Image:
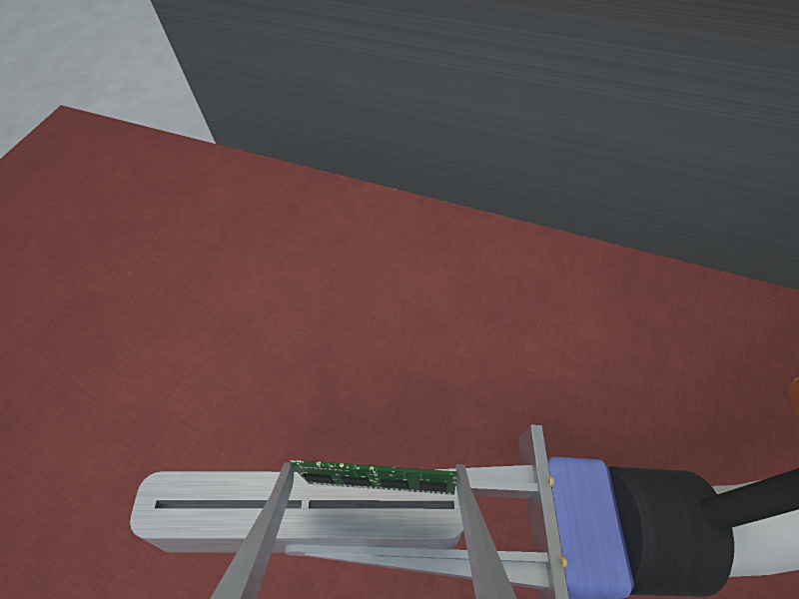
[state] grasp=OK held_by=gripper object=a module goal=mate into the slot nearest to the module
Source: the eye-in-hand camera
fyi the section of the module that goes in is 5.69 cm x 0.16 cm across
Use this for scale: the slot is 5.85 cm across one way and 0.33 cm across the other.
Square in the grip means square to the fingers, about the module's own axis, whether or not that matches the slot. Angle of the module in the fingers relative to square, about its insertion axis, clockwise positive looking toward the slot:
+4.5°
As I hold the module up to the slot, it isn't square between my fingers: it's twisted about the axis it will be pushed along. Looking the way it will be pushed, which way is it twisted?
Clockwise
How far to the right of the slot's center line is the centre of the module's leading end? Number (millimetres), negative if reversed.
0
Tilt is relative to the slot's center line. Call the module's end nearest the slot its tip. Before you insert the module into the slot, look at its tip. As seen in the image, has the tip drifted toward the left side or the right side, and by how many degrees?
The right side, 3.9 degrees
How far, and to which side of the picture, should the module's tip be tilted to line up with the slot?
3.9° to the left
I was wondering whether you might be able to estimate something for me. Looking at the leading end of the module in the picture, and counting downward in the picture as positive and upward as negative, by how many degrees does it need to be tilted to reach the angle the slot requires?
+4.4°
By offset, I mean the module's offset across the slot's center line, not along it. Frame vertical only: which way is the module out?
Toward the top
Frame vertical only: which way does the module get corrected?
Toward the bottom
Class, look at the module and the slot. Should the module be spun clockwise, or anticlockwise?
anticlockwise
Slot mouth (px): (381, 504)
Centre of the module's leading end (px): (380, 487)
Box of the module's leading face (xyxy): [310, 480, 452, 494]
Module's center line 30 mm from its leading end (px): (372, 469)
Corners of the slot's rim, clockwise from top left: (309, 500), (454, 500), (454, 508), (308, 508)
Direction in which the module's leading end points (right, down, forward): [0.06, 0.50, 0.86]
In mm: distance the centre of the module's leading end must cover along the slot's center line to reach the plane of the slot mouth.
Unclear when looking along the axis: probably 0 to 15 mm. A side view would settle it.
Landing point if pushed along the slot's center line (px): (381, 495)
